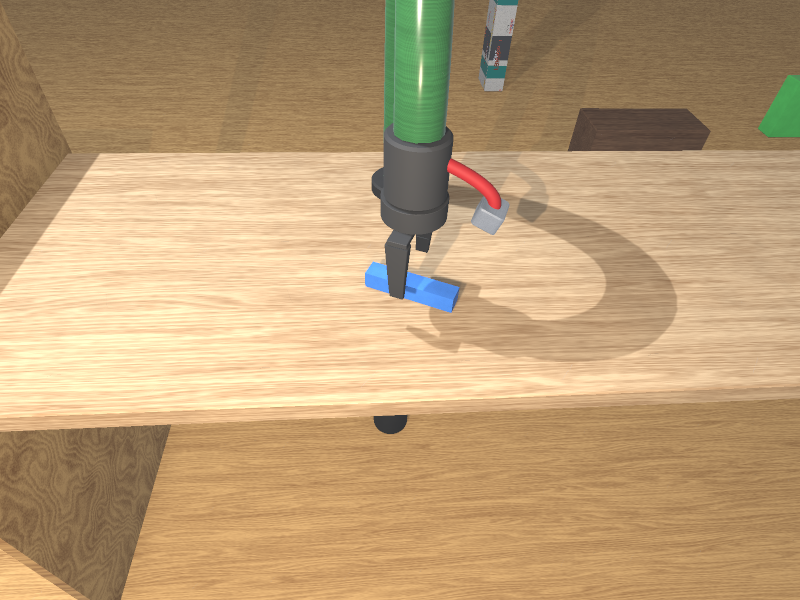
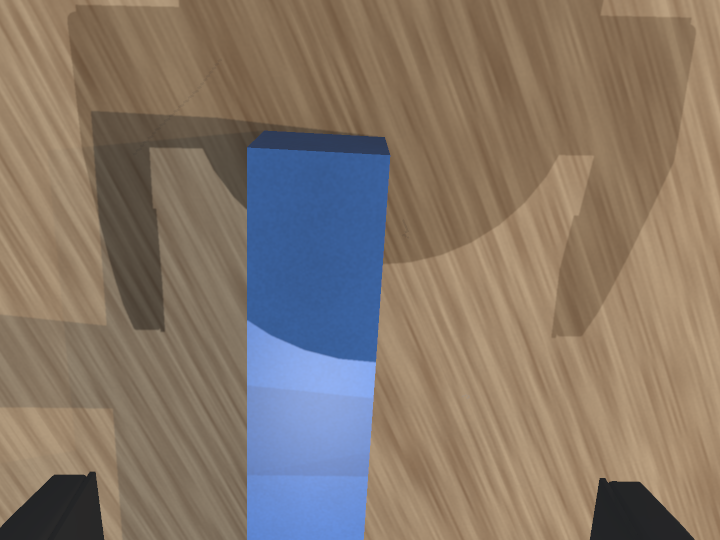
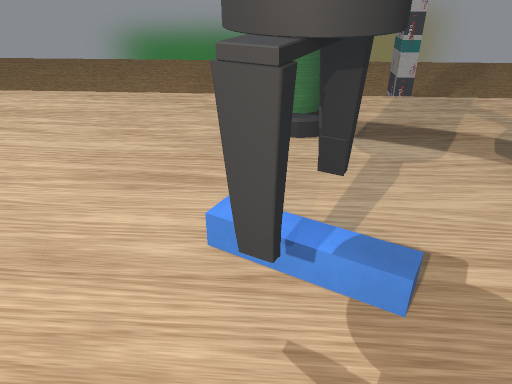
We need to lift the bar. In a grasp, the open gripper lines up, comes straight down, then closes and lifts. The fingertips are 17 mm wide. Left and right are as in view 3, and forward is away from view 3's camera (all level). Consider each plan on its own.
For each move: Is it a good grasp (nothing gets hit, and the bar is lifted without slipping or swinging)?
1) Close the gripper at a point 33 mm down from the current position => Yes.
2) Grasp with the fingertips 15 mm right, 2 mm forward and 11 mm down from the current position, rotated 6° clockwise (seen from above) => No.
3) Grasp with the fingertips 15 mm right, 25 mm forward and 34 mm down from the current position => Yes.
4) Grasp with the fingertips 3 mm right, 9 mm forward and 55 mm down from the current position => No.
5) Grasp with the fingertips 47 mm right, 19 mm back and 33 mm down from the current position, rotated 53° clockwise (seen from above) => No.
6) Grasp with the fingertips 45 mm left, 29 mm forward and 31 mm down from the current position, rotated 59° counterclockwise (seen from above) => No.
